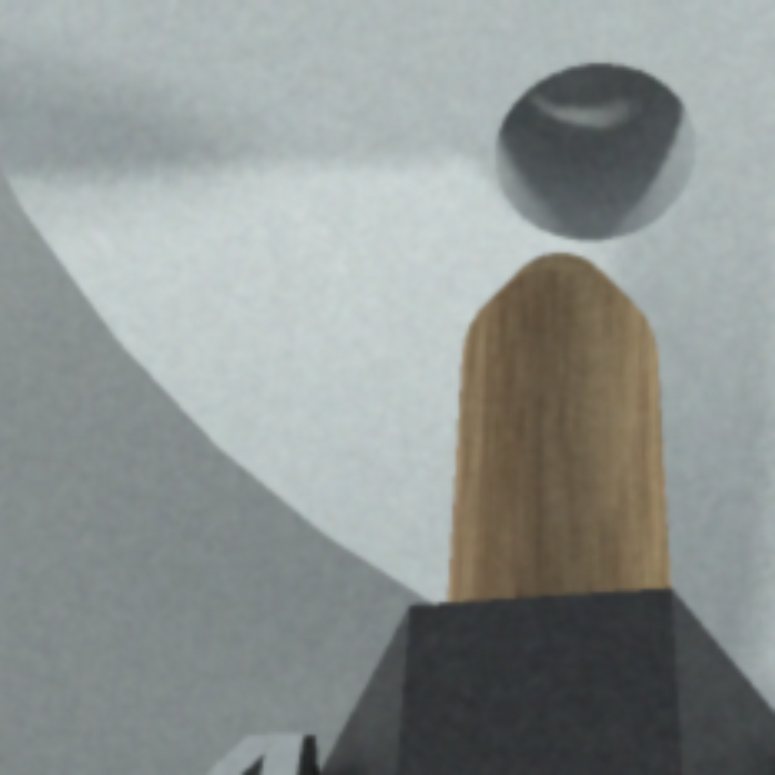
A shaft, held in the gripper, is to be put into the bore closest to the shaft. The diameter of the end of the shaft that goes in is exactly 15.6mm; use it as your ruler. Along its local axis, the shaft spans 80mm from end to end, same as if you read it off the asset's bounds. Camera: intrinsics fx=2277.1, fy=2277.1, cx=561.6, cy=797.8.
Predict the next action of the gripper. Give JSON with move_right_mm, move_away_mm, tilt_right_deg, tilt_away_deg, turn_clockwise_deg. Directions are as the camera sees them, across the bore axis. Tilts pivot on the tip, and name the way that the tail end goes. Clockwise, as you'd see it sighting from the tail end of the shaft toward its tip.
{"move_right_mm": 4.6, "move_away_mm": -1.3, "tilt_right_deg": 4, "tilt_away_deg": 6, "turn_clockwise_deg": 0}
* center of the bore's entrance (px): (595, 155)
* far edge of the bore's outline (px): (606, 239)
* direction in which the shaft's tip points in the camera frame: [0.00, -0.68, 0.73]
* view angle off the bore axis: 33 degrees
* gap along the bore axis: 1.83 cm
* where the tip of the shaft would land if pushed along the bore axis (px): (545, 175)
